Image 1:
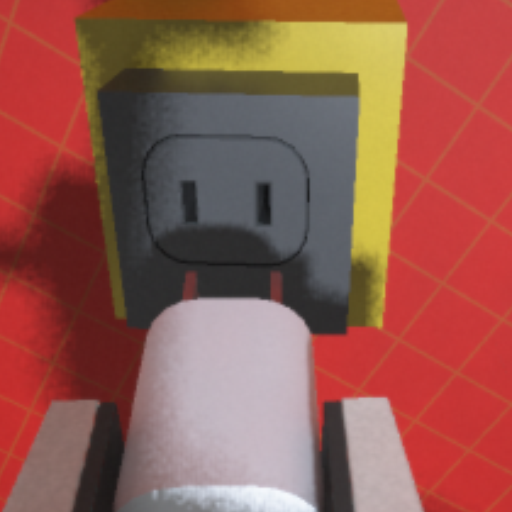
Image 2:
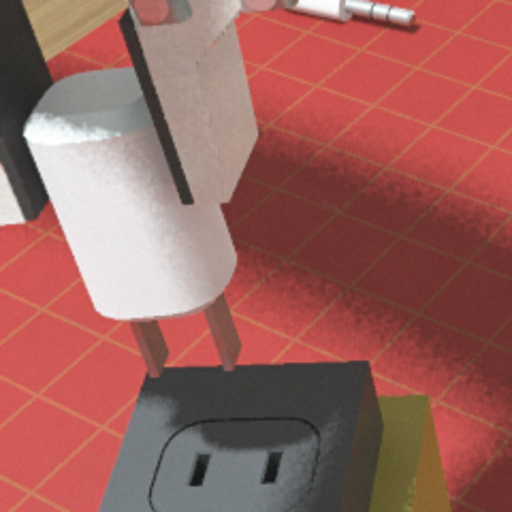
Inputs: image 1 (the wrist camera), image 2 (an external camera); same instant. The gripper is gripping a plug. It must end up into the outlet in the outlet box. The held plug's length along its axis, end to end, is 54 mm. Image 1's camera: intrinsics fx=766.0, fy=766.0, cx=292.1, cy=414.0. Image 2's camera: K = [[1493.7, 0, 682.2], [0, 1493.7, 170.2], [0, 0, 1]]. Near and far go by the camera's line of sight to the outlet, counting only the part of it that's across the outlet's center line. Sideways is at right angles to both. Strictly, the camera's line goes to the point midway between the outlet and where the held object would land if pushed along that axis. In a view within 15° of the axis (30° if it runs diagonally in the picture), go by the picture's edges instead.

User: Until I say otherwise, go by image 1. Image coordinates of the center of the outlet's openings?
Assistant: (226, 203)

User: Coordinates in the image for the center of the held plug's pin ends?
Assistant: (234, 288)

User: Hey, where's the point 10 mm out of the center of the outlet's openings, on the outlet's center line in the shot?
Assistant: (218, 225)

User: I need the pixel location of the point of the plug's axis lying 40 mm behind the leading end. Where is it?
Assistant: (224, 476)

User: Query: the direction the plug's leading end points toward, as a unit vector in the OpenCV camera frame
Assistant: [-0.03, -0.66, 0.75]

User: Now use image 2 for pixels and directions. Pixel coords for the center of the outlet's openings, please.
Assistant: (235, 467)

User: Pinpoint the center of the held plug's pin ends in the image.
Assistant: (197, 363)

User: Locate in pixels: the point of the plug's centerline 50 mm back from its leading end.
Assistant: (103, 111)

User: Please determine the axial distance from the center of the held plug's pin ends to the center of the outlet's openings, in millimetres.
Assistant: 20 mm

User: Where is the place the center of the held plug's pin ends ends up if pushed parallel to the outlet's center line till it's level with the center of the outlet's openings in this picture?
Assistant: (223, 440)

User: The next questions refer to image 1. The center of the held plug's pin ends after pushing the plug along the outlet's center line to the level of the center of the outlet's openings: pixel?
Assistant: (248, 239)

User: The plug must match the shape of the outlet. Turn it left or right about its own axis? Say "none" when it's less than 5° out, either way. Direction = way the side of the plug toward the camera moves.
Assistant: none

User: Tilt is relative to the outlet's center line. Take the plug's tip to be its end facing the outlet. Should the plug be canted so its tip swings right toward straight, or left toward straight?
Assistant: Right

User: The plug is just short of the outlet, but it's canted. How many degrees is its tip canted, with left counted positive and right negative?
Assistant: +7°

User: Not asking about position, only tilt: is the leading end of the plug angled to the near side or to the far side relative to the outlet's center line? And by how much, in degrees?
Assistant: Near side, 5°

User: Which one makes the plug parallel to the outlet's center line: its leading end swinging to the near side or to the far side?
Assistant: Far side

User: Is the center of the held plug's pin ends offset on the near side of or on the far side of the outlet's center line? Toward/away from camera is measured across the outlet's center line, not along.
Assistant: Far side

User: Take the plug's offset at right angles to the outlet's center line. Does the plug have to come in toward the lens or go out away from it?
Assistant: in

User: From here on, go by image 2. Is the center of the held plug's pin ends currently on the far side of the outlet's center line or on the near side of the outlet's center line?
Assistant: Far side

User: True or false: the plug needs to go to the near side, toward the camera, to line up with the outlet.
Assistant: True
